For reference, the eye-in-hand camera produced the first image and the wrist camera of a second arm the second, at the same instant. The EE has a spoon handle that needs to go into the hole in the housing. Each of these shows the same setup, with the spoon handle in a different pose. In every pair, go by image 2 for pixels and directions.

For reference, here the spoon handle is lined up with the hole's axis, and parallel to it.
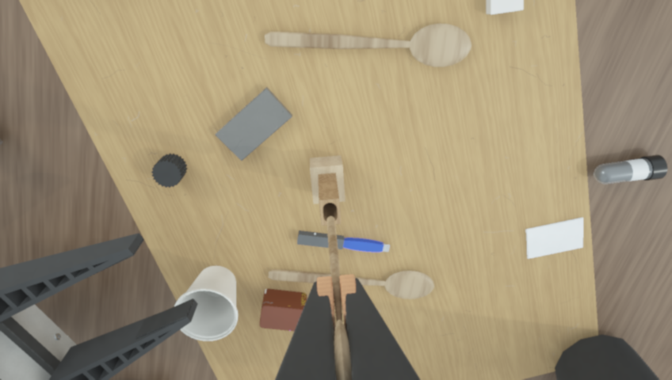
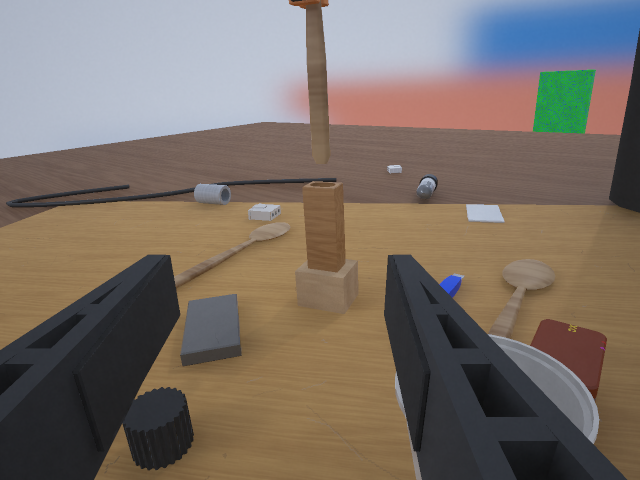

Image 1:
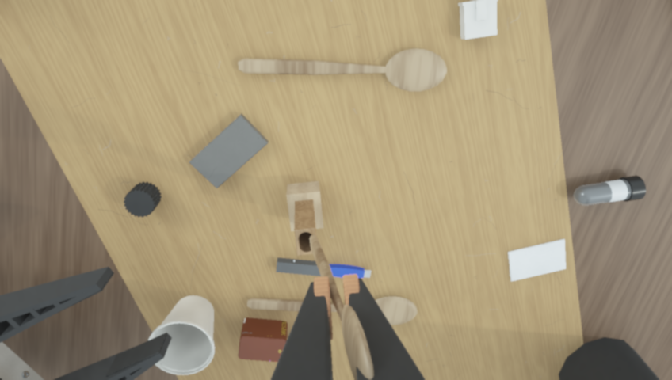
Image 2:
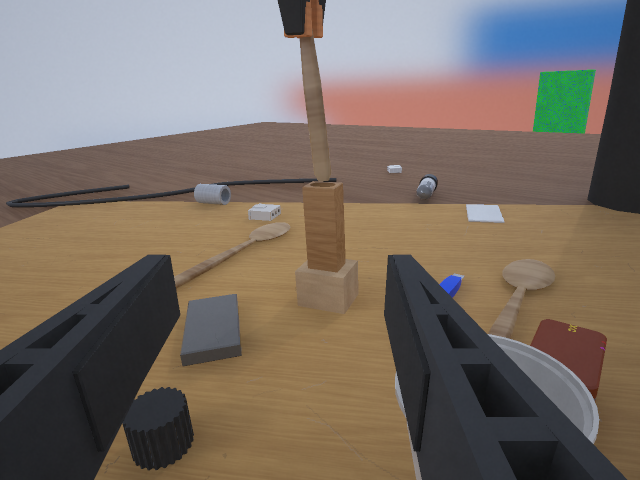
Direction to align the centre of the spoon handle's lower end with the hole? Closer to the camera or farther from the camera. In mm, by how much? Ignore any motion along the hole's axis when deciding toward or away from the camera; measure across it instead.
4 mm closer

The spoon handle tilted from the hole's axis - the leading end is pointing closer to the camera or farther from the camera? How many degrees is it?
9 degrees closer

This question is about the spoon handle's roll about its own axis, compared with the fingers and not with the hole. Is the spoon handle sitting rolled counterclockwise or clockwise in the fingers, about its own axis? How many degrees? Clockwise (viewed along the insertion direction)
1 degree counterclockwise
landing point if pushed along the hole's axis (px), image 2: (323, 182)
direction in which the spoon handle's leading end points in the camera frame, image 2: [0.12, 0.97, 0.20]

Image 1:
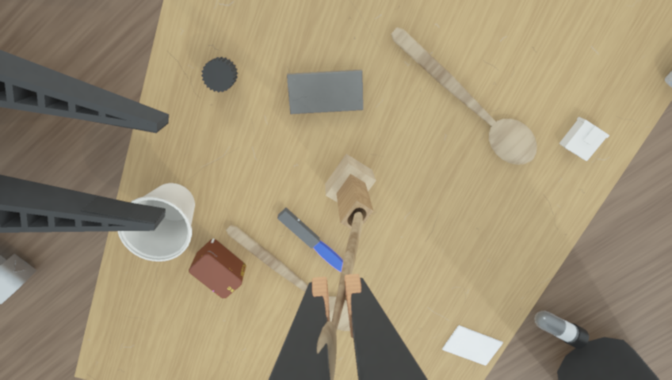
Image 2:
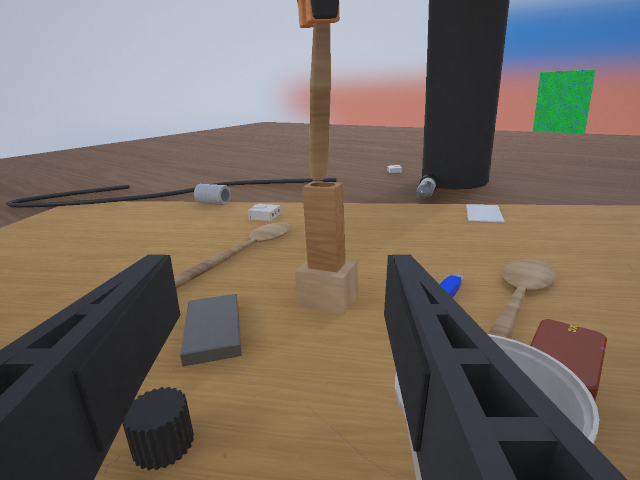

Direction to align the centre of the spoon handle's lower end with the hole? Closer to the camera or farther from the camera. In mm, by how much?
1 mm closer

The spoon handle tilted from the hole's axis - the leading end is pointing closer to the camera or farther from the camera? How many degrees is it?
11 degrees farther

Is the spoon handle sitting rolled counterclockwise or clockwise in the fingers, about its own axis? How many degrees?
0 degrees
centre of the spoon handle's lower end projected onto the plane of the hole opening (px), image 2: (318, 184)
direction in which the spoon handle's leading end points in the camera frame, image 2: [-0.03, 0.85, 0.53]

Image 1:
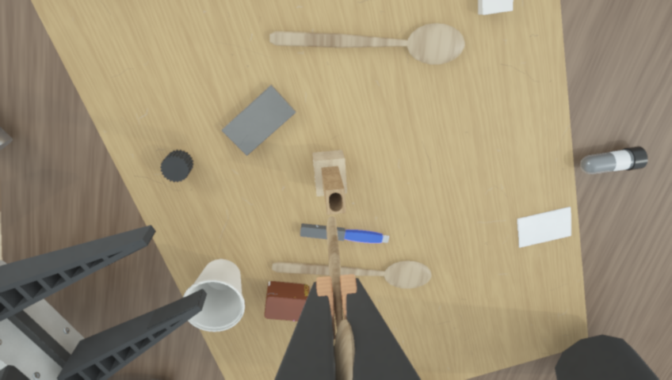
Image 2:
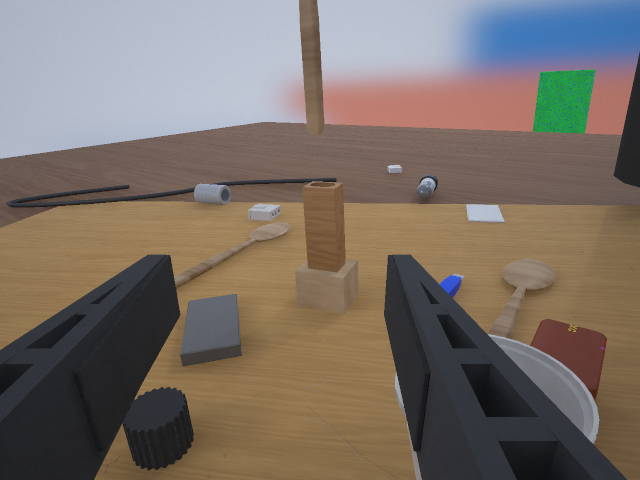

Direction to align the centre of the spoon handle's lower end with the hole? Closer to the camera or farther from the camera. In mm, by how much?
5 mm farther

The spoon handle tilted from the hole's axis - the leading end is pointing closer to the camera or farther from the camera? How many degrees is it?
2 degrees farther

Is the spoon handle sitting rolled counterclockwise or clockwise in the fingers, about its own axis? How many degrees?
14 degrees clockwise
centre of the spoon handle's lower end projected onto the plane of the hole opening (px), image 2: (319, 187)
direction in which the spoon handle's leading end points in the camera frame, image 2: [0.05, 0.92, 0.39]

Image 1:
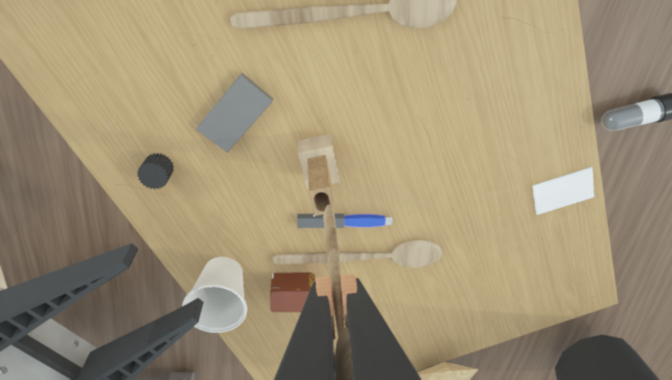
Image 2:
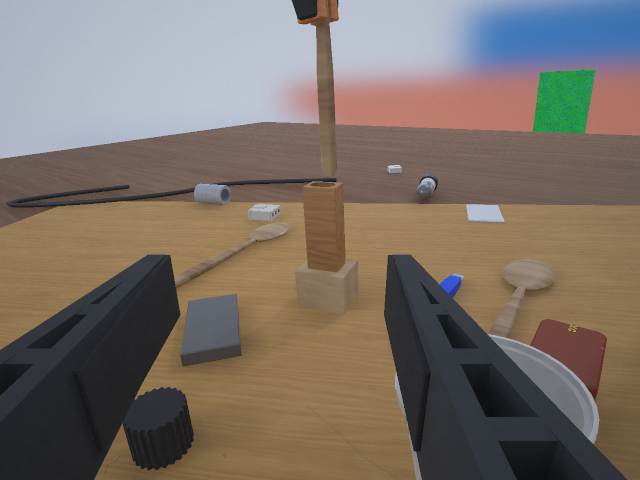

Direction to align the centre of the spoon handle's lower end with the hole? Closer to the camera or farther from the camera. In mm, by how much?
1 mm closer

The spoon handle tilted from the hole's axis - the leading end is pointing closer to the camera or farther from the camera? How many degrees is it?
0 degrees

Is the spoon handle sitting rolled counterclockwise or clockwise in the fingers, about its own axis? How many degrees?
18 degrees clockwise
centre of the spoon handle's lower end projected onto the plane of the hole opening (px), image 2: (330, 183)
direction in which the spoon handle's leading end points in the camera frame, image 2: [0.05, 0.93, 0.35]

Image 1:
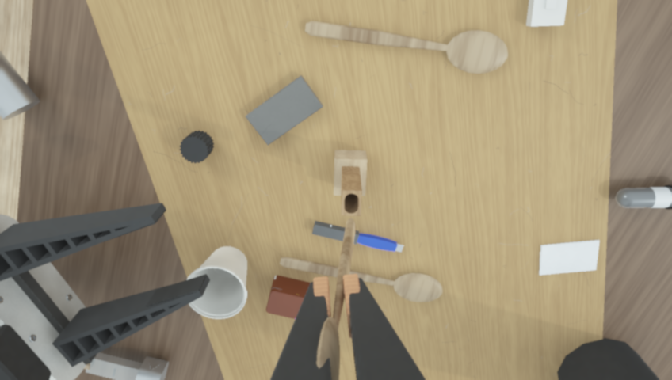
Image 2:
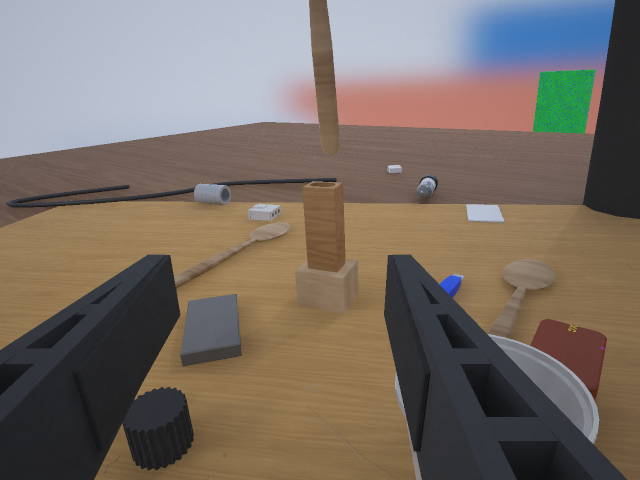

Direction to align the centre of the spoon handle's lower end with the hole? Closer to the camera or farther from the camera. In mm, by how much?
2 mm farther

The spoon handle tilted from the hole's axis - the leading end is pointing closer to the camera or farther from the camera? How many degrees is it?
4 degrees farther

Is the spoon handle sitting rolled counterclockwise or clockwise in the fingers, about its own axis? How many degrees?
3 degrees counterclockwise
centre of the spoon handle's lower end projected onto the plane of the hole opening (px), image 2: (332, 185)
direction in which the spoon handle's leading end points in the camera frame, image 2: [0.09, 0.90, 0.42]
